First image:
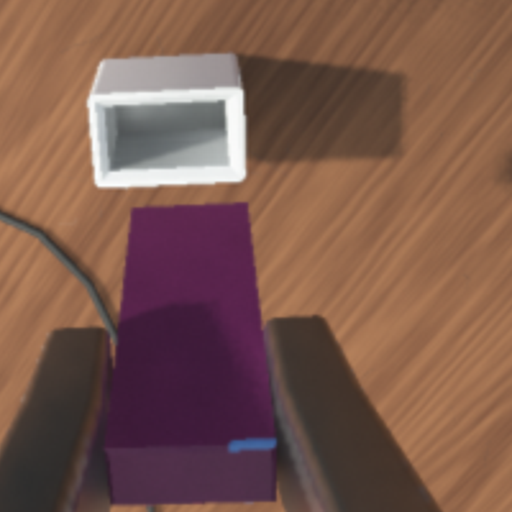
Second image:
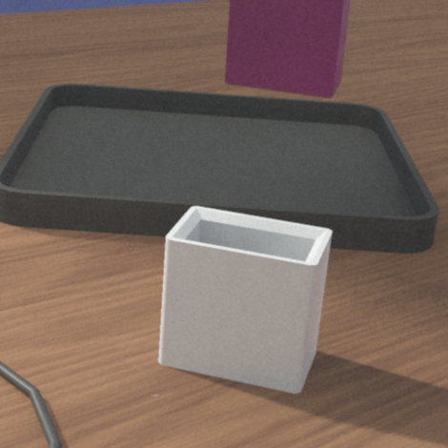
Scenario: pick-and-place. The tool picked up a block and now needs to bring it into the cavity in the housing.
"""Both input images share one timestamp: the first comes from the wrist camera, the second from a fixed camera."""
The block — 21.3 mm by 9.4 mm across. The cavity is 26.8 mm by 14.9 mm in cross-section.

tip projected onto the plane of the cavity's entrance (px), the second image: [265, 247]
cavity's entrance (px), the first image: [167, 138]
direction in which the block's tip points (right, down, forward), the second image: [-0.05, 0.88, 0.47]
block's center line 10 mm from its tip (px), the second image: [287, 35]
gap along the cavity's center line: 35.1 mm

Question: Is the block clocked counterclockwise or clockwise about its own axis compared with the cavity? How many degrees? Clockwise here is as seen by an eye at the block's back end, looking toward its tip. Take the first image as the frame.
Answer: 0°
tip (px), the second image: [282, 85]
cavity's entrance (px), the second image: [250, 234]

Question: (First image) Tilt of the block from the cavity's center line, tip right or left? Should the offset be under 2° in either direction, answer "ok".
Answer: ok

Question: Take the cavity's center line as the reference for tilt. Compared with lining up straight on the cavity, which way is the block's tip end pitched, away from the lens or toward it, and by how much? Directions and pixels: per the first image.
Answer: Toward the lens, 4°

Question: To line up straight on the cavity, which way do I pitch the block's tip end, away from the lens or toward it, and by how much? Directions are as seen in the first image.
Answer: Away from the lens, 4°
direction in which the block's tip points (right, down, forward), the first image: [0.03, -0.48, 0.88]
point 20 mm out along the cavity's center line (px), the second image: [259, 146]
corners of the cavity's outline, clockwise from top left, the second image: [201, 212], [317, 232], [304, 258], [181, 235]
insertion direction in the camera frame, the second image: [-0.06, 0.91, 0.41]
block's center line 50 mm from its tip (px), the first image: [191, 385]

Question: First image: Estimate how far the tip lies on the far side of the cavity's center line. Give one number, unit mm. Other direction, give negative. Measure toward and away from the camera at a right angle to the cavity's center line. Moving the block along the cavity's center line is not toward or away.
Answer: 5.3
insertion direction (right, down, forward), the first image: [0.03, -0.42, 0.91]
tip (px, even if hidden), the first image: [190, 226]
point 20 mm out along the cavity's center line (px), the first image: [165, 170]
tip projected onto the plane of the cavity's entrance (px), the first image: [190, 162]
